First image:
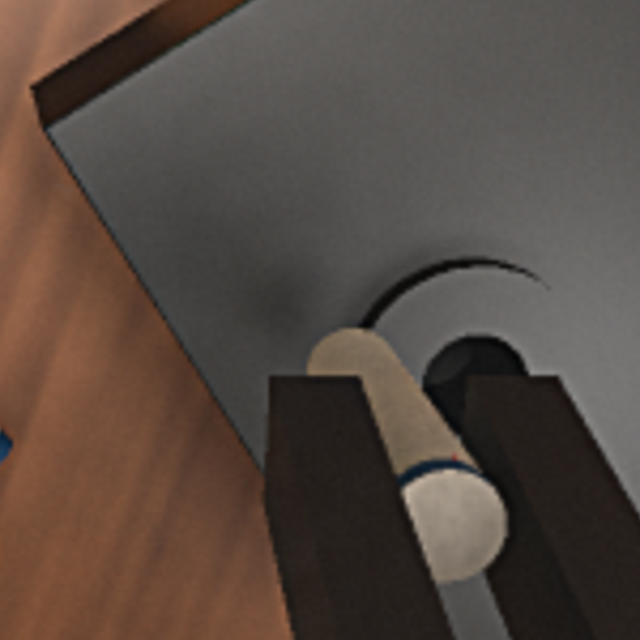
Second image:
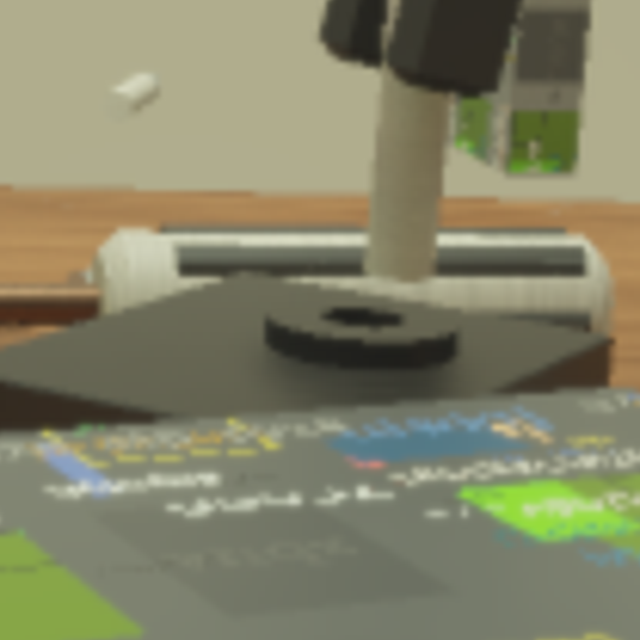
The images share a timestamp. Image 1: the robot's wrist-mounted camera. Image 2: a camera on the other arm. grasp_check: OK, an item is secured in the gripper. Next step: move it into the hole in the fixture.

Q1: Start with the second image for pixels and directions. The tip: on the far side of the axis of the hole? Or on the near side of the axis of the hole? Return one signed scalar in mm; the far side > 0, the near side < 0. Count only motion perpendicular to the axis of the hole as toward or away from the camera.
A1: -12.8
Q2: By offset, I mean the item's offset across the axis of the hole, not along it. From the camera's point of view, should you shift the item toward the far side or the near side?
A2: The far side
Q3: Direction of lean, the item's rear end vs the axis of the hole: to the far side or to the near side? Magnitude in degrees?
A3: near side, 1.9 degrees
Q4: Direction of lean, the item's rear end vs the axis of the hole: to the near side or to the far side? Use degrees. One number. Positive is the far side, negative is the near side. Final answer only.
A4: -1.9
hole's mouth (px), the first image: (475, 387)
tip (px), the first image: (351, 372)
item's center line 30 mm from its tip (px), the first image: (430, 499)
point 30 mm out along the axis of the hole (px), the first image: (594, 508)
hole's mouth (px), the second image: (362, 317)
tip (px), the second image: (398, 273)
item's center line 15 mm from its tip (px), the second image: (412, 133)
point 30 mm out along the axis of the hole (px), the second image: (382, 47)
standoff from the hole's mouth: 8.0 mm
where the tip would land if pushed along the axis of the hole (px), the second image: (393, 346)
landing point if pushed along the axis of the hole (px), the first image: (332, 346)
